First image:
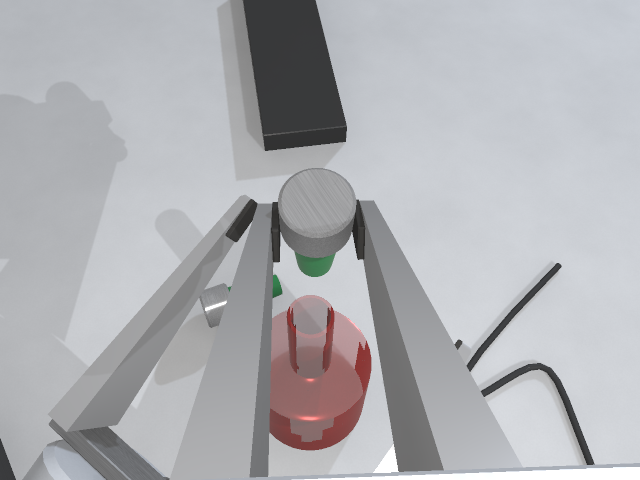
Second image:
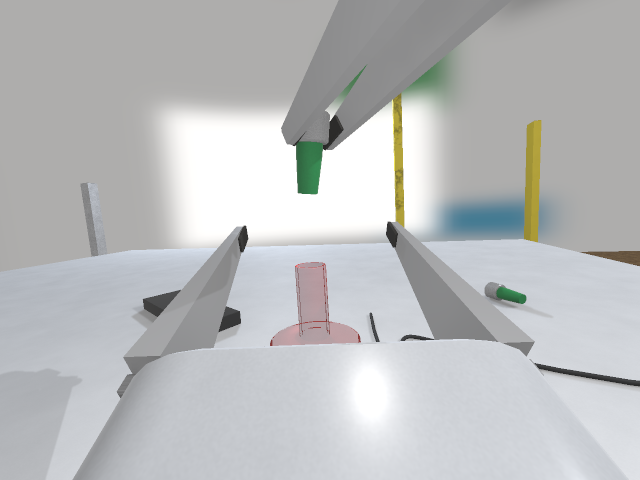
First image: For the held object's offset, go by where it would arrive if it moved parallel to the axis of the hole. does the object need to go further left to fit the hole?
yes
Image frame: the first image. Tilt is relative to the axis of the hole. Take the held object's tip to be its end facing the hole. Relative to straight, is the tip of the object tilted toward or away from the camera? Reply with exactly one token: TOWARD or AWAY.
AWAY
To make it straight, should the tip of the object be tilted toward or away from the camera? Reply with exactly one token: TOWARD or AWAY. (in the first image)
TOWARD
